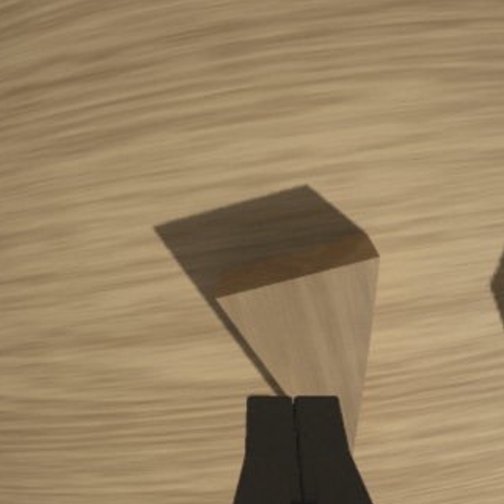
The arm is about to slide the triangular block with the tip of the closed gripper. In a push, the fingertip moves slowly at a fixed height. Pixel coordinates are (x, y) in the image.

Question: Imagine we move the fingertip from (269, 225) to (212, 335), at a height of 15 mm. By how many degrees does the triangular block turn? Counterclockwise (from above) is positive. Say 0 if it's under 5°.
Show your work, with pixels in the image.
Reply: In the image, it goes mostly down.
The center of mass is at (315, 340).
The push's line passes left of the center of mass.
Pushing down, left of the center of mass, turns it counterclockwise.
Answer: 33
